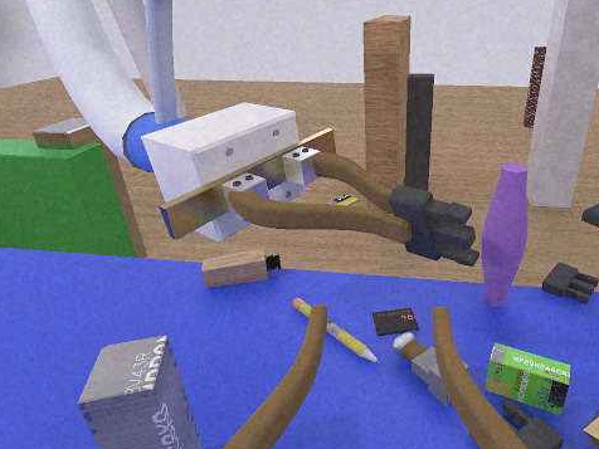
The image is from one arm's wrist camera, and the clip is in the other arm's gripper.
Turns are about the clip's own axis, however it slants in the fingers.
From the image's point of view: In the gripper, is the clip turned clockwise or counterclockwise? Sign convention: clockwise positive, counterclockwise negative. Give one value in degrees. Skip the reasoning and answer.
-18

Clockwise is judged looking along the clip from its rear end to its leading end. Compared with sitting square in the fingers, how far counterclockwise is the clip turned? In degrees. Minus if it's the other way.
-18

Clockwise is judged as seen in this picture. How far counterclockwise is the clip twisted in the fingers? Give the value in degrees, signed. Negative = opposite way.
18

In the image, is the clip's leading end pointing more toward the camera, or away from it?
toward
